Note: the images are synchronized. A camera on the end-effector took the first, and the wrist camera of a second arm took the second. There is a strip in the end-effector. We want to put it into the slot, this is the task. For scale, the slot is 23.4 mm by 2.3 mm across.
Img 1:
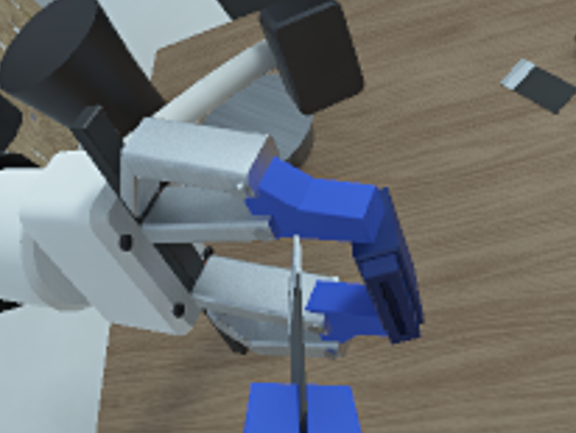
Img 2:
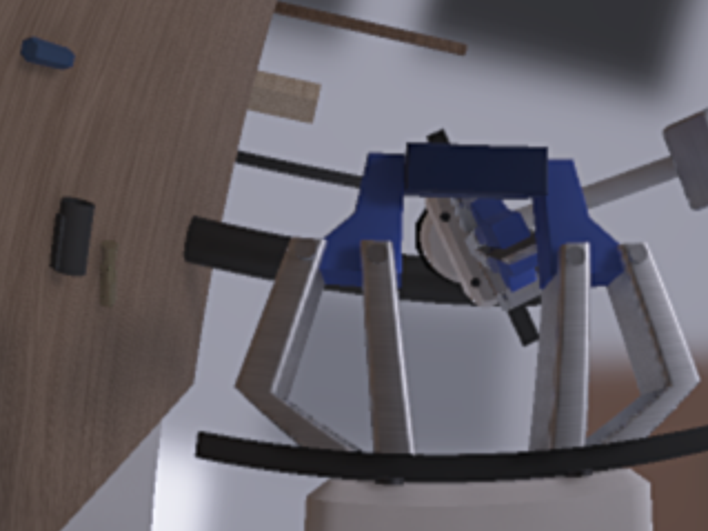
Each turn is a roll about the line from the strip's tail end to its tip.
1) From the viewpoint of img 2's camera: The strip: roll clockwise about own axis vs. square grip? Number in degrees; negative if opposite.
3.0

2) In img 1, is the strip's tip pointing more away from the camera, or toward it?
away

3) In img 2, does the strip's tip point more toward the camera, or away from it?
toward
